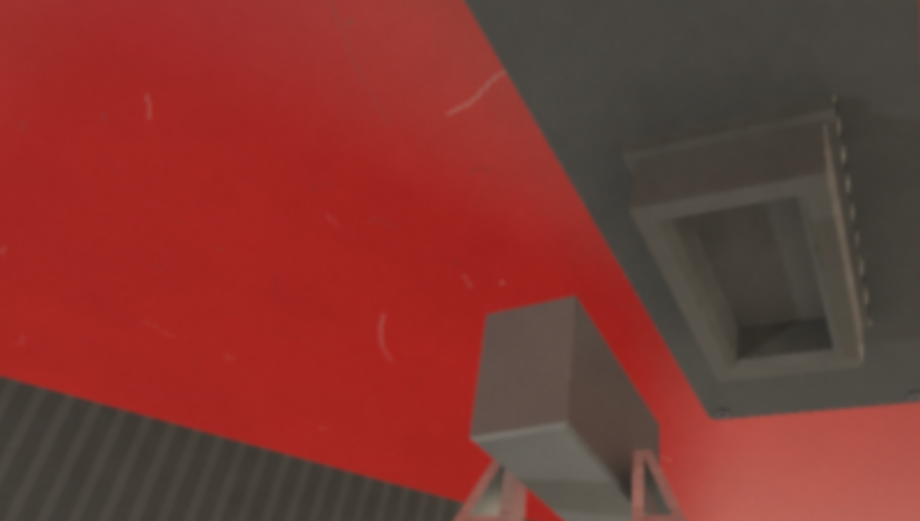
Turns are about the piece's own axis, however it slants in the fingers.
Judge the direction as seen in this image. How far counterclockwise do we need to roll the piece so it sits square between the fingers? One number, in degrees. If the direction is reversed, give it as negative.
-18

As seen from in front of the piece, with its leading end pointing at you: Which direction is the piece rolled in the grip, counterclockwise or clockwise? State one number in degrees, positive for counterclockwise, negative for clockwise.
-18

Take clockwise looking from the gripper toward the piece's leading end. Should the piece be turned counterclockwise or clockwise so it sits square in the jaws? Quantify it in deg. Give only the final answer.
Clockwise, 18°

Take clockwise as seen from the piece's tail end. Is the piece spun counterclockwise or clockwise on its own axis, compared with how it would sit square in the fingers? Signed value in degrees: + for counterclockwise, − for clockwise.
18
